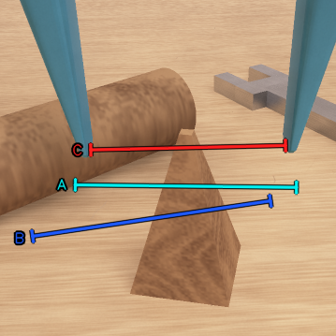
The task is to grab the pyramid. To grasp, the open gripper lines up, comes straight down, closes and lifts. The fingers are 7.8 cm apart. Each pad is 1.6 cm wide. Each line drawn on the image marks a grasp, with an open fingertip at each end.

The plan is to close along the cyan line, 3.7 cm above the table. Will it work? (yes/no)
yes
